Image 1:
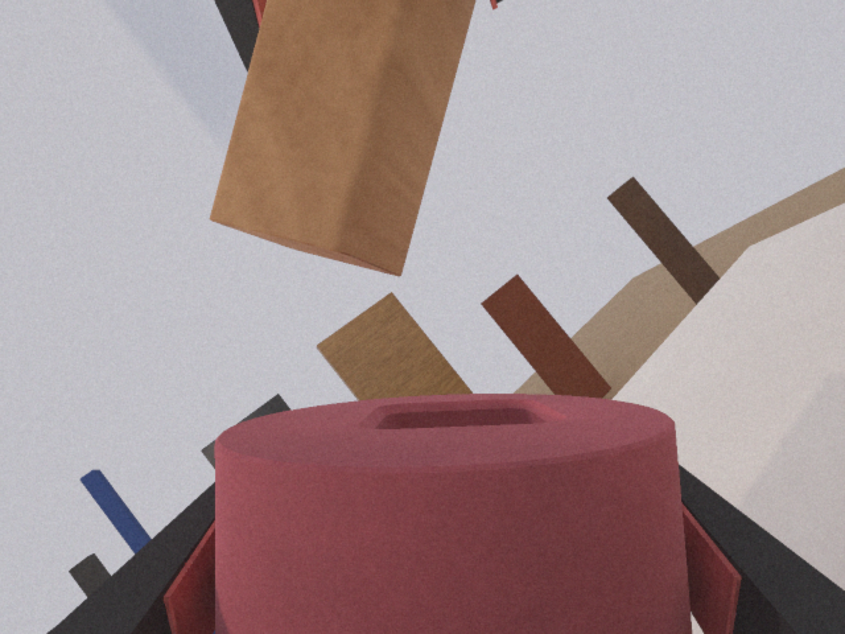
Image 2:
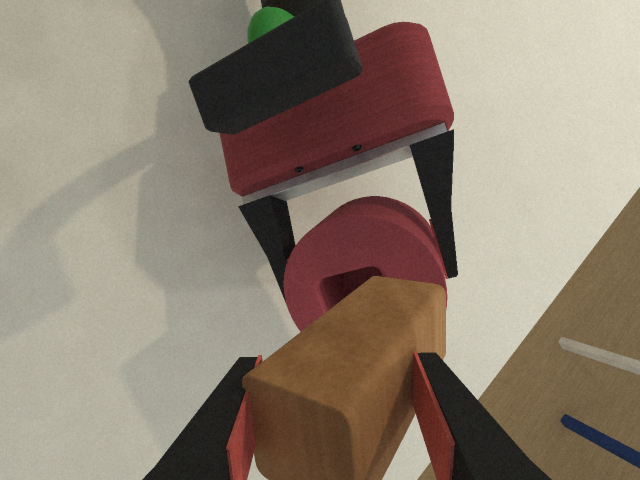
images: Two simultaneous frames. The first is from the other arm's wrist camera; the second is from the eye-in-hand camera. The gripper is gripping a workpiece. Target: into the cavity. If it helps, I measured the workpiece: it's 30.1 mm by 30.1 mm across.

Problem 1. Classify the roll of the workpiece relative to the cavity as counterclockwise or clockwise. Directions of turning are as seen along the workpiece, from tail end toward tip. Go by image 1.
Clockwise
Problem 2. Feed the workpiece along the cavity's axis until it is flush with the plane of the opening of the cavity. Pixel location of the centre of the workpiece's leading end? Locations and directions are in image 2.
(408, 282)
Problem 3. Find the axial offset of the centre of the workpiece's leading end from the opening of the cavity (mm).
34.0
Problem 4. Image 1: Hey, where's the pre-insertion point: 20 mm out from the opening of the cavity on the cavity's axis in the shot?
(454, 315)
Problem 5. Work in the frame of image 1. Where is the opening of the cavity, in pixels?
(458, 411)
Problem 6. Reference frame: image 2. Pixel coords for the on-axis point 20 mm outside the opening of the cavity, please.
(349, 323)
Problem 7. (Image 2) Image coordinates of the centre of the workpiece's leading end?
(406, 316)
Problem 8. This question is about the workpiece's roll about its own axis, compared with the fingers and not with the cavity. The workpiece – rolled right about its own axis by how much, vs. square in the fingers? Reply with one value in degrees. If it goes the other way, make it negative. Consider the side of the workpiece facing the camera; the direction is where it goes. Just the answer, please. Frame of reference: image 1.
3.5
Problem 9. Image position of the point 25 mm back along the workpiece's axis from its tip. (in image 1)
(346, 132)
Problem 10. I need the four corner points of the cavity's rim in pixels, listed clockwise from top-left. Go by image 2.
(315, 281), (378, 265), (399, 327), (336, 338)
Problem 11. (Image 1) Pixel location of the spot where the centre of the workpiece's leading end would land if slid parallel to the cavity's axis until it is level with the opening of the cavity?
(317, 420)
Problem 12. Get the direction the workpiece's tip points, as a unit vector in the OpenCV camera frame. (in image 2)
[0.54, -0.25, 0.80]
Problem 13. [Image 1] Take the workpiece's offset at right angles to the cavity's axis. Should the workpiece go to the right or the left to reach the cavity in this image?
The right
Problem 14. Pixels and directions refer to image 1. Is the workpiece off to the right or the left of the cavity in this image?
The left
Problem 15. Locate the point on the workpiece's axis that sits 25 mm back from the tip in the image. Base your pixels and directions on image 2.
(378, 349)
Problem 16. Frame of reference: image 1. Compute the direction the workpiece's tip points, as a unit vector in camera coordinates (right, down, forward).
[-0.26, 0.96, 0.02]
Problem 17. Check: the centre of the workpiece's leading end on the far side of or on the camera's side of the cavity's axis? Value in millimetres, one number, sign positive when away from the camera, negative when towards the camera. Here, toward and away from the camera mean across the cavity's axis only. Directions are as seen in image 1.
-1.8
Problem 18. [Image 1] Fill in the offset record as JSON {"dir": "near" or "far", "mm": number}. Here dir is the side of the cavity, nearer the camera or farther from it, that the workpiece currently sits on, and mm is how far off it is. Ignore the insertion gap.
{"dir": "near", "mm": 1.8}
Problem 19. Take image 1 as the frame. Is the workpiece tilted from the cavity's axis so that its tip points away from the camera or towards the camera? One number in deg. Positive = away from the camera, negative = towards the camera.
7.3
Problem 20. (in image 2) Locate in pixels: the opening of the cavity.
(356, 303)
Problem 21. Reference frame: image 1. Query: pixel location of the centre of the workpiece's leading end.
(314, 251)
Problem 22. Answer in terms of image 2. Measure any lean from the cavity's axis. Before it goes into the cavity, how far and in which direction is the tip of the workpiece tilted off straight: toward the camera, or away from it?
4.6° toward the camera
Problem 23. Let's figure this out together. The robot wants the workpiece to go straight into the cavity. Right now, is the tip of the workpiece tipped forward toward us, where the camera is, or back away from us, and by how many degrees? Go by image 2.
Forward toward us, 4.6 degrees.
